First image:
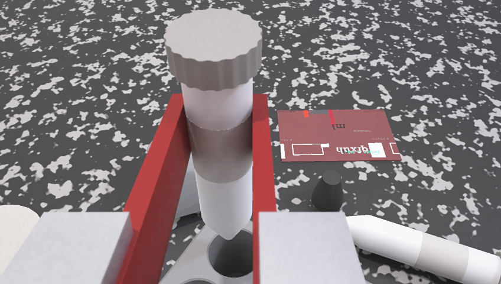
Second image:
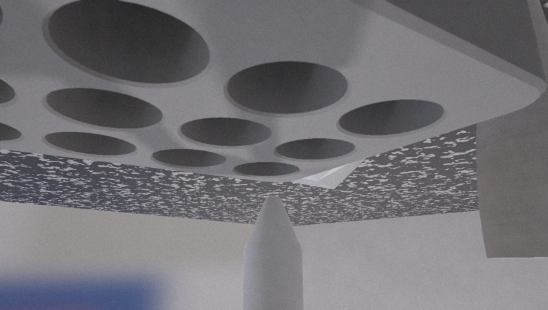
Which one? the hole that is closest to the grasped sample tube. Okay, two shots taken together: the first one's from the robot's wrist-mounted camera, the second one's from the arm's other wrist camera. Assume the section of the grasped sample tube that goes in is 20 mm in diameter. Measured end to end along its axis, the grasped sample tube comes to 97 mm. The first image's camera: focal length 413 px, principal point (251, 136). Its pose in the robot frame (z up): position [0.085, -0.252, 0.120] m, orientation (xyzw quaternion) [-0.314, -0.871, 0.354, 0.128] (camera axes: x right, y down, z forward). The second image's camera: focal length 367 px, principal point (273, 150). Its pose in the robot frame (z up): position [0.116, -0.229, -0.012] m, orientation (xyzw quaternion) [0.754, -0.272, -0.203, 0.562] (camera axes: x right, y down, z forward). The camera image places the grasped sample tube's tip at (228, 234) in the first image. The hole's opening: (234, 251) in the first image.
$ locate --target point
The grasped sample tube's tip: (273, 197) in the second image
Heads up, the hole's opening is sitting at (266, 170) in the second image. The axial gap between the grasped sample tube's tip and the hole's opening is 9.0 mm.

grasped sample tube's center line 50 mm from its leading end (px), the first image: (222, 155)
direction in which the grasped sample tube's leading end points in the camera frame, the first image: [0.00, 0.70, 0.72]
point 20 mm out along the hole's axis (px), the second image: (266, 228)
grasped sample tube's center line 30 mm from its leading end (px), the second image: (273, 287)
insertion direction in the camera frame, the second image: [0.00, -0.96, 0.29]
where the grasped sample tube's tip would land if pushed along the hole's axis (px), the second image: (273, 172)
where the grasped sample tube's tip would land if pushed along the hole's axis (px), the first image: (229, 245)

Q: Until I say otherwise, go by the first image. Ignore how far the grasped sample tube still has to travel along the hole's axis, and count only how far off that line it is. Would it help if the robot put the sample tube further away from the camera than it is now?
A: No

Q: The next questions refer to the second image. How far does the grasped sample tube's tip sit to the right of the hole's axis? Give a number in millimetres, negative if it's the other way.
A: 2.4

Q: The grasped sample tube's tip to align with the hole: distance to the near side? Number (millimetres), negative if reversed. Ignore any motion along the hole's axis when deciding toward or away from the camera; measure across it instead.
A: 2.8
